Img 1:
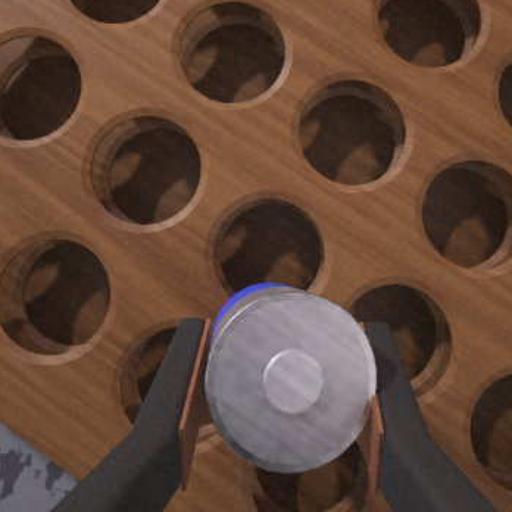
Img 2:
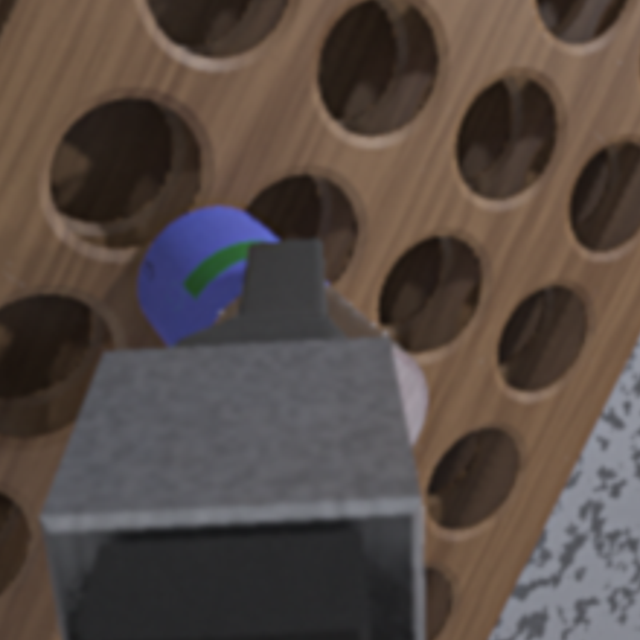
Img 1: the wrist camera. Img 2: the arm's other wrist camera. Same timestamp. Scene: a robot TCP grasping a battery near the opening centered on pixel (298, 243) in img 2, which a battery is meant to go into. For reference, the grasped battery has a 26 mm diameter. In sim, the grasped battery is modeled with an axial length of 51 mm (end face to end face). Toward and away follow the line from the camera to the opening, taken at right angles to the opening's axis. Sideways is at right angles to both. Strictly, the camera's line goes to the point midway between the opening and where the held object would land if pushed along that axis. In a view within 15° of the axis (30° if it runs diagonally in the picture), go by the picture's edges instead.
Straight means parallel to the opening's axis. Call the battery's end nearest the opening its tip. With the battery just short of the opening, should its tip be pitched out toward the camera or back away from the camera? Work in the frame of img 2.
Back away from the camera
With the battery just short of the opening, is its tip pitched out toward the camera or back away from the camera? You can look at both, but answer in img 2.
Out toward the camera
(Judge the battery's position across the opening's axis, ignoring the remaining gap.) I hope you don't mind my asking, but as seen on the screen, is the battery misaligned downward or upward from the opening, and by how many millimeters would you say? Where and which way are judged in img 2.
Downward, 15 mm
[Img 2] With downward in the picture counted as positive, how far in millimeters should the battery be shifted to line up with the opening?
-15 mm
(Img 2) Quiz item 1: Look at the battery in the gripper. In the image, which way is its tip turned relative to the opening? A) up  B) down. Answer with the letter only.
A
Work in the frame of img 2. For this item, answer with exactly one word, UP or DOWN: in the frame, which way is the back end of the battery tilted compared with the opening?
DOWN
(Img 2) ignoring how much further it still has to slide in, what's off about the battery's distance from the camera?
it's too close
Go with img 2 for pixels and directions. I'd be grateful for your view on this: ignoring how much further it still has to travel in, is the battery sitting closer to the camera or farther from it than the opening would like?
closer
